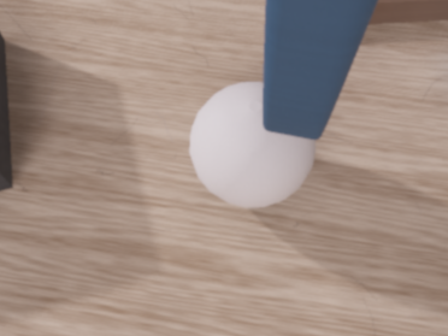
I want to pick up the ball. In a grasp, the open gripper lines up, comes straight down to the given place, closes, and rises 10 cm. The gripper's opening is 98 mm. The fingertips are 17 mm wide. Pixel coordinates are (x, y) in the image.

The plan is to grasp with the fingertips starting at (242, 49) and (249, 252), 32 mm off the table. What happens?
It's held firmly, and lifts cleanly.
